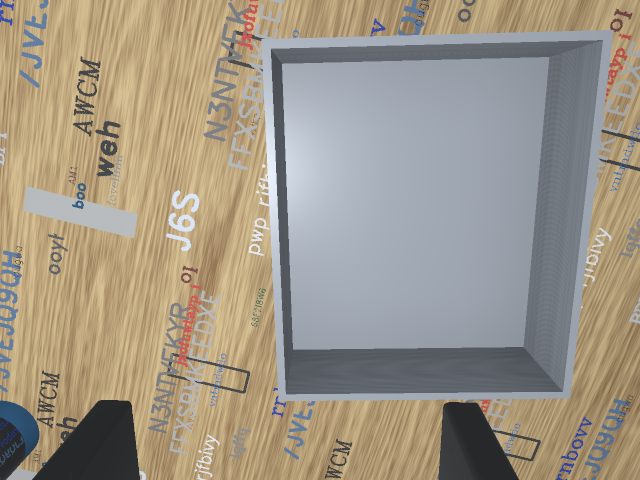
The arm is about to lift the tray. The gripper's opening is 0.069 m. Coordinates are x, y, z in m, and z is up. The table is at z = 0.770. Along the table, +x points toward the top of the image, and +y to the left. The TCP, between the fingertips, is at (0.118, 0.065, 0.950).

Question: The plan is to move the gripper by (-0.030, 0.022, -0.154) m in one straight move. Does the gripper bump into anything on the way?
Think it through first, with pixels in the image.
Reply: Path of the gripper's tip: (287, 443) to (272, 308)
Height above the table: 0.180 m to 0.027 m
Nothing is in the way.
Answer: No.
